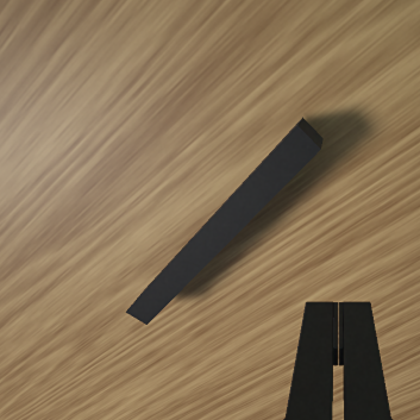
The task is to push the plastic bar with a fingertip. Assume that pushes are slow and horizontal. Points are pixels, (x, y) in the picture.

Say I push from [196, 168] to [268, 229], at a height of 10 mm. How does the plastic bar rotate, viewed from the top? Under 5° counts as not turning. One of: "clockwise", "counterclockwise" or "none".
clockwise
